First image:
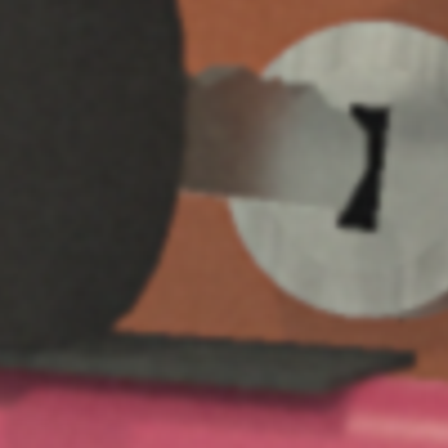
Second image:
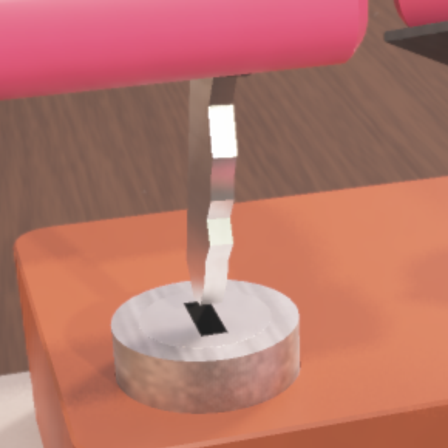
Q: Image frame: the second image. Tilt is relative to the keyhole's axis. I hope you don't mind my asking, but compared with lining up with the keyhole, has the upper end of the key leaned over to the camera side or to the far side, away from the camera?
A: Far side
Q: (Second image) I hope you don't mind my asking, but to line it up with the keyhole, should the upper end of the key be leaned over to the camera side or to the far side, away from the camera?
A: Camera side
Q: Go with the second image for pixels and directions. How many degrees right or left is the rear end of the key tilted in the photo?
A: 5° right.
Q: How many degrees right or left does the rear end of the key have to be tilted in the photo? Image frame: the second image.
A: 5° left.
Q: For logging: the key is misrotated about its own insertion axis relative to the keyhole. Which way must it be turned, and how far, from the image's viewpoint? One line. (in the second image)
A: clockwise 4 degrees
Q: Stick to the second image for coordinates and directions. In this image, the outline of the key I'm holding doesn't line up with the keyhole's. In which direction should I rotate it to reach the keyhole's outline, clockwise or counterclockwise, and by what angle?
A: Clockwise, 4°.
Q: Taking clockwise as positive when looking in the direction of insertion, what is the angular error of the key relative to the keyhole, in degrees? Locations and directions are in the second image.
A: -4°
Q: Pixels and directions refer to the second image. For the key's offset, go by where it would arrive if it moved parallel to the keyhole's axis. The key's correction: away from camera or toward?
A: Away from the camera.
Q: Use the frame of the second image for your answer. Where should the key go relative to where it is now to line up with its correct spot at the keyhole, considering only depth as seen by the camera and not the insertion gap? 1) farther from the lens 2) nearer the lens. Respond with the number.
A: 1
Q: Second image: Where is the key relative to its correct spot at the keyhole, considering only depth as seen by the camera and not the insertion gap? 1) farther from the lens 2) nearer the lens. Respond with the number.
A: 2
